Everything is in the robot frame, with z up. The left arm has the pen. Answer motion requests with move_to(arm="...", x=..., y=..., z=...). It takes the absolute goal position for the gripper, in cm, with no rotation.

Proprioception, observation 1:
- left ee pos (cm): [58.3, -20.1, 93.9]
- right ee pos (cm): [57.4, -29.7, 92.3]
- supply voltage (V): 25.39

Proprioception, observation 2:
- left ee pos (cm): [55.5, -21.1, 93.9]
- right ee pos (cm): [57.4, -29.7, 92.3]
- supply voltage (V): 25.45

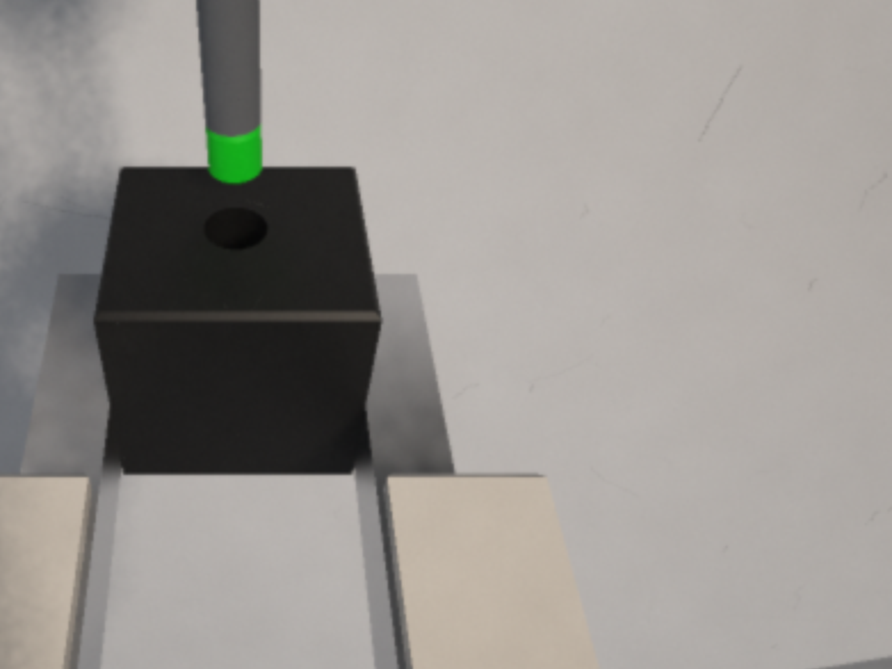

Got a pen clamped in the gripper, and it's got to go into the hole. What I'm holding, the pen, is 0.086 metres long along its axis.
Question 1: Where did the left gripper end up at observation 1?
[58.3, -20.1, 93.9]
